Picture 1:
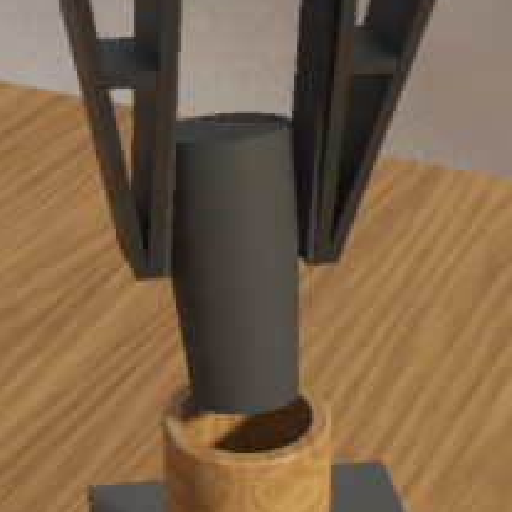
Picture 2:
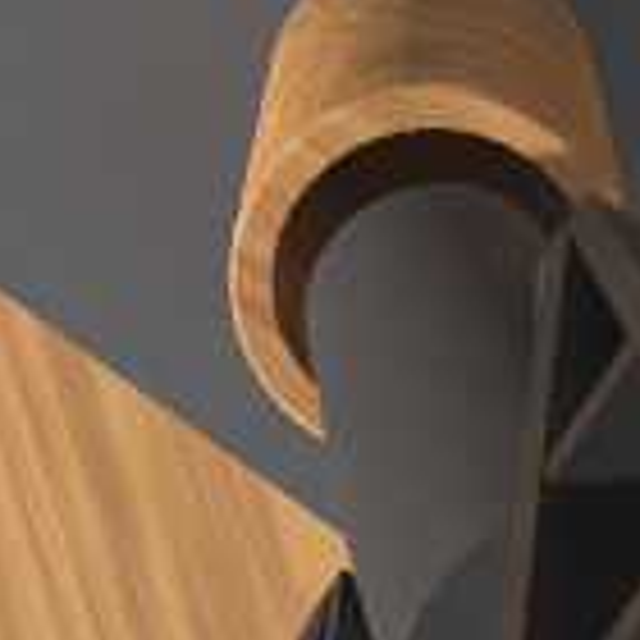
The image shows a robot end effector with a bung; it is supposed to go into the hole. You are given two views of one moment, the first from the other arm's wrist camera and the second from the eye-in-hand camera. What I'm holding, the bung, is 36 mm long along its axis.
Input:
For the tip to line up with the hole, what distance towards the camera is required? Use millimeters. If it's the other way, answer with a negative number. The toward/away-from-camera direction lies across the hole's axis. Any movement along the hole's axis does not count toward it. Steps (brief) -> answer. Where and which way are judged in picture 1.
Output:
Picture 1: tip at [245, 394], hole at [245, 414]
Picture 2: tip at [434, 302], hole at [433, 283]
Let g be the gap along the axis, d the offset away from picture 1's camera, and s the offset to the right in picture 1
s ≈ 0.0 mm
In picture 1 it looks 2.6 mm out along the axis: 0.83 g + 0.56 d = 2.6
In picture 2 it looks 0.0 mm across the axis (right is positive): 0.67 d - 0.74 s = 0.0
Solving: g = 3.1 mm, d = 0.0 mm
Answer: 0.0
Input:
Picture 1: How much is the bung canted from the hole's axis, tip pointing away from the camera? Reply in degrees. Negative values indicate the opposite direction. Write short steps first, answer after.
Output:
Tip at [245, 394]
30 mm back along its center line: [226, 173]
If it were straight, that would be at [243, 189]
The difference has a component of 21.8 px away from the camera
At about 3.46 px/mm, that's 21.8 / 3.46 = 6.3 mm
Its tail end leans asin(6.3 / 30) = 12° that way, so its tip points towards the camera
Answer: -12
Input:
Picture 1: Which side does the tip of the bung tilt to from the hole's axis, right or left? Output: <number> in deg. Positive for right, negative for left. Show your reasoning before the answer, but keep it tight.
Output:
Tip at [245, 394]
30 mm back along its center line: [226, 173]
If it were straight, that would be at [243, 189]
The difference has a component of 17.7 px left
At about 8.01 px/mm, that's 17.7 / 8.01 = 2.2 mm
Its tail end leans asin(2.2 / 30) = 4° that way, so its tip points right
Answer: 4
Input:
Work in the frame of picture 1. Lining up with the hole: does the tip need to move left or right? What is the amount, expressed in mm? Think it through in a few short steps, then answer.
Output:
Tip at [245, 394], hole at [245, 414]
Gap along the axis ≈ 3.1 mm
Pushed straight in, it lands at [245, 414]
Its miss has a component of 0.1 px left
Scale that way ≈ 7.63 px/mm
Offset = 0.1 / 7.63 = 0.0 mm
Answer: 0.0 mm
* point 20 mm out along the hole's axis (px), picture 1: [244, 282]
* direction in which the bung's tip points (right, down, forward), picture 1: [0.10, 0.98, 0.20]
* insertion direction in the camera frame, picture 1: [0.04, 0.91, 0.40]
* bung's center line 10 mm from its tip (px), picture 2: [473, 388]
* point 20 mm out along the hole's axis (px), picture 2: [433, 423]
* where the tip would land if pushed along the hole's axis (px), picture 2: [433, 283]
